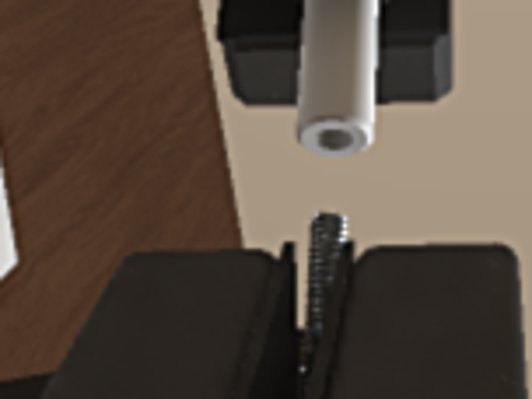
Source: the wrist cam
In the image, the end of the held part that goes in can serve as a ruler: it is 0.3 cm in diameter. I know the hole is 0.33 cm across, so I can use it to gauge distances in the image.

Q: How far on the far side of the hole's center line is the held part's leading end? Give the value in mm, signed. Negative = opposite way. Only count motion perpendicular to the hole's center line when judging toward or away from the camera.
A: +1
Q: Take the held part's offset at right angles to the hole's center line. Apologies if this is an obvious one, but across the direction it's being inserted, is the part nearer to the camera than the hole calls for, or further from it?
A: further
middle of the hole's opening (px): [334, 139]
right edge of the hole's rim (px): [353, 140]
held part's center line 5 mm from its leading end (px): [325, 278]
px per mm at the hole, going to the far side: 6.5
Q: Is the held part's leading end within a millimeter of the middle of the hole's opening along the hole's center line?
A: no
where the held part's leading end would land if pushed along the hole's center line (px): [332, 146]
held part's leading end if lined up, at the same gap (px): [330, 212]
